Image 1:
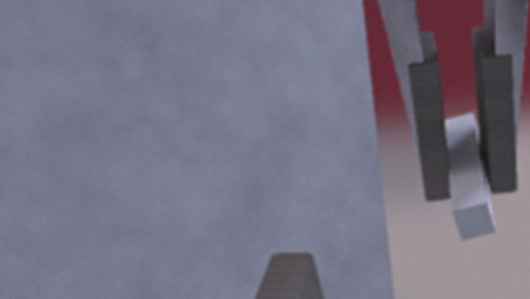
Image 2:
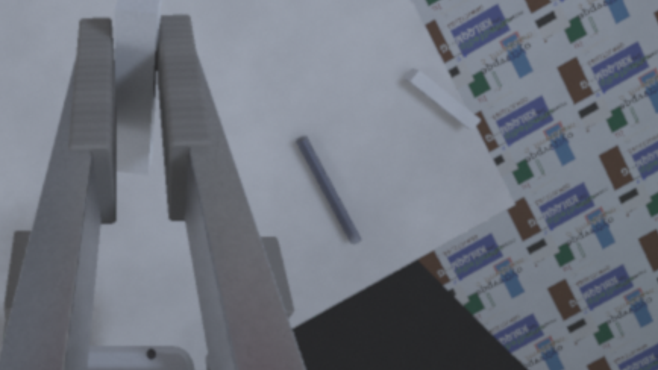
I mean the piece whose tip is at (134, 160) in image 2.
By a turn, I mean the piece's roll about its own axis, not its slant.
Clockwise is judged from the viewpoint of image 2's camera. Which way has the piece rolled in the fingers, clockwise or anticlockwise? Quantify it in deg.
Clockwise, 10°
